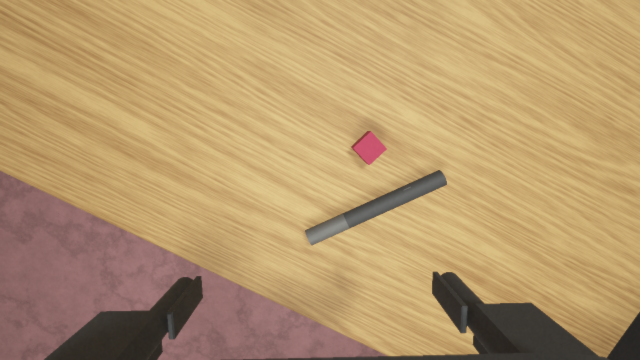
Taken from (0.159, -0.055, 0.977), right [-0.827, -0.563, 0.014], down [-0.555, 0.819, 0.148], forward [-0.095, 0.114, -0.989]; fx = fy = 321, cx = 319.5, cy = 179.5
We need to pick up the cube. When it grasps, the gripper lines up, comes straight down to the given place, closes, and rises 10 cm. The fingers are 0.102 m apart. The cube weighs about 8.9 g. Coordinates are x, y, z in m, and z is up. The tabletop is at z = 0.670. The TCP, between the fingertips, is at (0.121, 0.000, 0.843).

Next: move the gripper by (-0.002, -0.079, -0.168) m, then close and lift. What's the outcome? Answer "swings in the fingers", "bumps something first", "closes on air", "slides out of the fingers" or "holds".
slides out of the fingers

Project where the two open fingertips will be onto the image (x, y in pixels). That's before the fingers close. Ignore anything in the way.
(310, 136) and (419, 134)
